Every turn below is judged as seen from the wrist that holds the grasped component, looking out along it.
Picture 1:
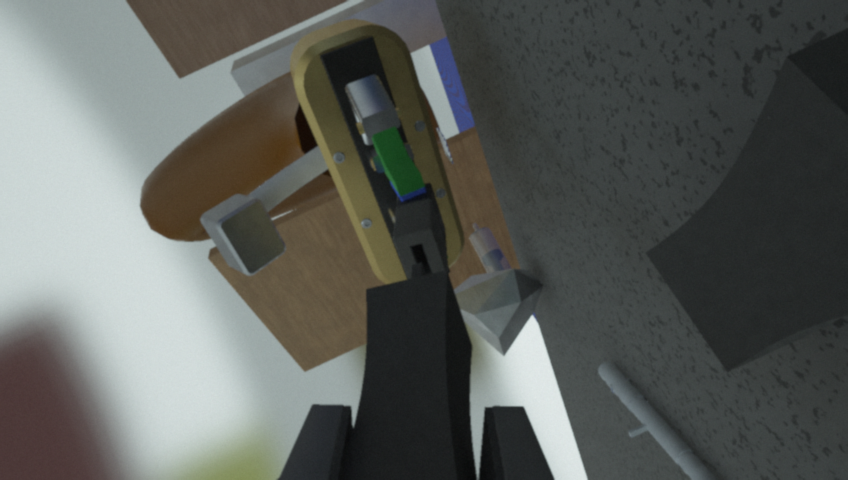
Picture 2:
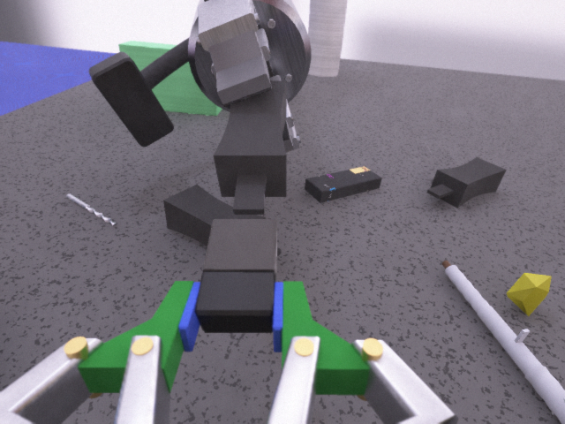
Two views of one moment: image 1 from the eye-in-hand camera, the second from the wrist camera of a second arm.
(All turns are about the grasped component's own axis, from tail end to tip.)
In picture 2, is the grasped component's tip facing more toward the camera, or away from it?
toward
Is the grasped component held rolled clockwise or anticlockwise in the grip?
anticlockwise
